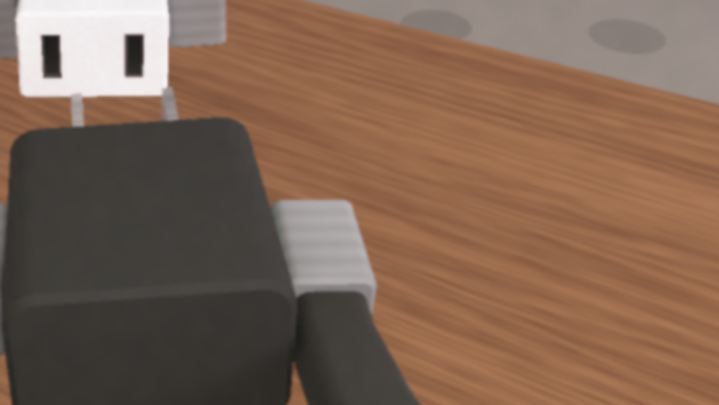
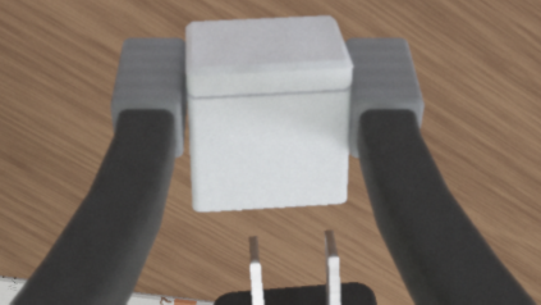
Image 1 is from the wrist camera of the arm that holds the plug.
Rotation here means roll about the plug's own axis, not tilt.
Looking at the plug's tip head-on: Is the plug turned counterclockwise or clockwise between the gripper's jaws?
Clockwise
